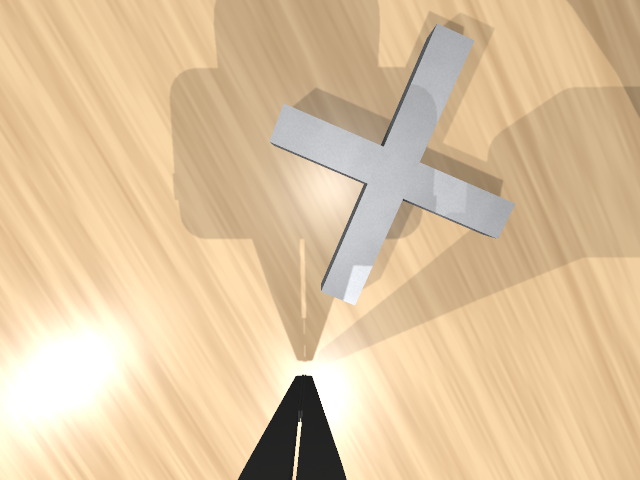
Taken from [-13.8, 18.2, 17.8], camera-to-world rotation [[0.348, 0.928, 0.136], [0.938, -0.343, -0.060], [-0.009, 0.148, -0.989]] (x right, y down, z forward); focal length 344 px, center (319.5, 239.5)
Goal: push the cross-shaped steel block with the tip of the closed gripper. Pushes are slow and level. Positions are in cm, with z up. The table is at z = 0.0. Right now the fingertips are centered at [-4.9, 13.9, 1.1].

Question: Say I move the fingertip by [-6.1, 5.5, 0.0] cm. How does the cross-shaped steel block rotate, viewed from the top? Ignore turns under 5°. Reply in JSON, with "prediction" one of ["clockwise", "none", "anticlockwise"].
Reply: {"prediction": "none"}

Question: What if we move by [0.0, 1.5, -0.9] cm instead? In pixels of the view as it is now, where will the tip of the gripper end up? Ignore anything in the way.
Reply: [329, 361]
